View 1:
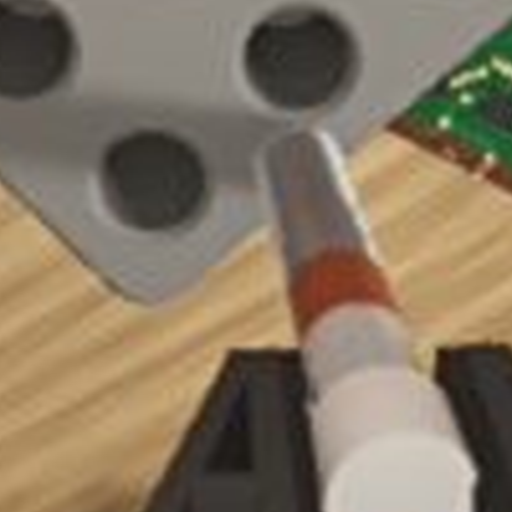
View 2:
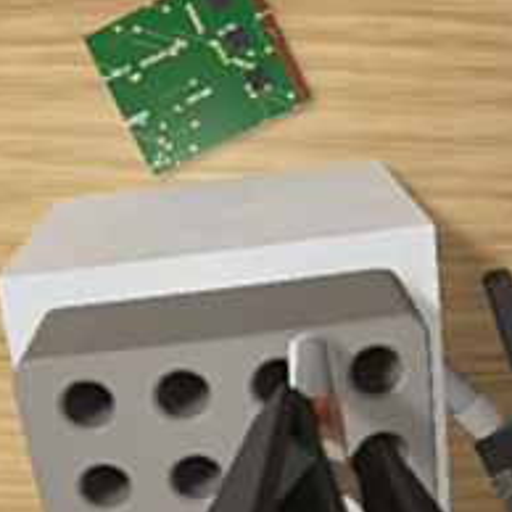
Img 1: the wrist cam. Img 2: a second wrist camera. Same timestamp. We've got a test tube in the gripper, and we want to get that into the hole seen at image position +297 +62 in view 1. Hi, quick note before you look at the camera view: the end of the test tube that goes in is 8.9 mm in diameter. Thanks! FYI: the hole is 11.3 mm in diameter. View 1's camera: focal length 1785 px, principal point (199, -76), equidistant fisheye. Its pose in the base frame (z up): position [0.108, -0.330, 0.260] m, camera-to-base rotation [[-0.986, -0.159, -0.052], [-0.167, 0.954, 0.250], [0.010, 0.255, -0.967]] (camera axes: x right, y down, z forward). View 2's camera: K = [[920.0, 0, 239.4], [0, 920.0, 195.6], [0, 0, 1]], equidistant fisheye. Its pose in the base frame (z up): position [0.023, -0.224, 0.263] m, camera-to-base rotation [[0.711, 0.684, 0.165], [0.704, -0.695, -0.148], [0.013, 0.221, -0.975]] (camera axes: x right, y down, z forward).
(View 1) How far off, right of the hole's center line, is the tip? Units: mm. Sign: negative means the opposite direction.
-1.9

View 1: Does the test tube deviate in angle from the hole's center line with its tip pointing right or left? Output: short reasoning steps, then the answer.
Tip at (295, 160)
50 mm back along its center line: (368, 390)
If it were straight, that would be at (333, 403)
The difference has a component of 35.9 px right
At about 12.93 px/mm, that's 35.9 / 12.93 = 2.8 mm
Its rear end leans asin(2.8 / 50) = 3° that way, so its tip points left
Answer: left

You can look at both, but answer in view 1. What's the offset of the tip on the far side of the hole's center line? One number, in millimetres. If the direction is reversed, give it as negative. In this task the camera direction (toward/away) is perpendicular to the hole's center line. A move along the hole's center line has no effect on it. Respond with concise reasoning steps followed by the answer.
View 1: tip at (295, 160), hole at (297, 62)
View 2: tip at (311, 350), hole at (280, 385)
Let g be the gap along the axis, d the offset away from view 1's camera, and s the offset to the right in view 1
s ≈ -1.9 mm
In view 1 it looks 9.9 mm out along the axis: 0.33 g + 0.94 d + 0.02 s = 9.9
In view 2 it looks -6.3 mm out along the axis: 0.42 g - 0.77 d - 0.49 s = -6.3
Solving: g = 1.3 mm, d = 10.1 mm
Answer: 10.1

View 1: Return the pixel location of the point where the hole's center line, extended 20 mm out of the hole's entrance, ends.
(311, 134)

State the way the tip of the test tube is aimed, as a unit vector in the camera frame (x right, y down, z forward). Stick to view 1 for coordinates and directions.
[-0.06, -0.23, 0.97]

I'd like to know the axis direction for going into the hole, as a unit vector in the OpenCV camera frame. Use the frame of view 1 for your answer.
[-0.01, -0.26, 0.97]

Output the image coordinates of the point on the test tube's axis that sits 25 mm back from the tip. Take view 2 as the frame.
(315, 401)

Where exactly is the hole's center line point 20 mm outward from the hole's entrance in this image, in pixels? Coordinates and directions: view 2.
(286, 429)

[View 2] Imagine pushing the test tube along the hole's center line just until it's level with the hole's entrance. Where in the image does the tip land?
(310, 348)

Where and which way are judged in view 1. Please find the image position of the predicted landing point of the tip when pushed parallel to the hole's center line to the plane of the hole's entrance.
(294, 155)

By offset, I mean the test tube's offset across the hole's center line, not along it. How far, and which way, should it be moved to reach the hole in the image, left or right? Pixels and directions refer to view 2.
7.4 mm left

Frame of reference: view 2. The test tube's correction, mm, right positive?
-7.4 mm
